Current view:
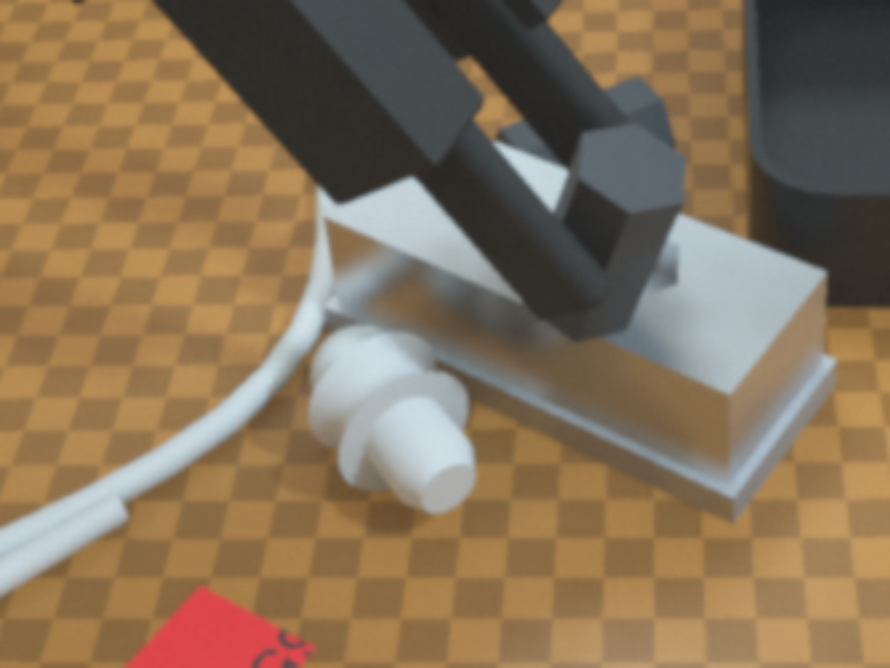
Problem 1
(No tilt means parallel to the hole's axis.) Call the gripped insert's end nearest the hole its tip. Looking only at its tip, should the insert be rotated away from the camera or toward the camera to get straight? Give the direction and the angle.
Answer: Toward the camera, 8°
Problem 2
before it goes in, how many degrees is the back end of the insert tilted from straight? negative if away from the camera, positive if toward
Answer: +8°
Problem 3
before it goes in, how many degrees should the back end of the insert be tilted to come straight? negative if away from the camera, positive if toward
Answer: -8°
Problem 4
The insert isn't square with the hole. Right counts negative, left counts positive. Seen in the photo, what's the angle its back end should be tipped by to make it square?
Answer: 17°
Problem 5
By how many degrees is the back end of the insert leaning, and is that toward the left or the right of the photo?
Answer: 17°, toward the right.
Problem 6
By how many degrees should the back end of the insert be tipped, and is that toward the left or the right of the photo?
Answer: 17°, toward the left.
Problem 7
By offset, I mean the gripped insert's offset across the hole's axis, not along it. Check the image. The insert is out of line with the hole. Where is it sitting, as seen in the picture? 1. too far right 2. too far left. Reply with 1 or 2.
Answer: 2
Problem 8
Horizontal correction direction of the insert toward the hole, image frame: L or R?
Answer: R
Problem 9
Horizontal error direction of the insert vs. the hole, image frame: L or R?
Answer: L
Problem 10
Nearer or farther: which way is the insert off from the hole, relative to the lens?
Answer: Nearer
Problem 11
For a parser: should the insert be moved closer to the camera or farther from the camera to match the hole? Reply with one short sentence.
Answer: It should be moved farther from the camera.
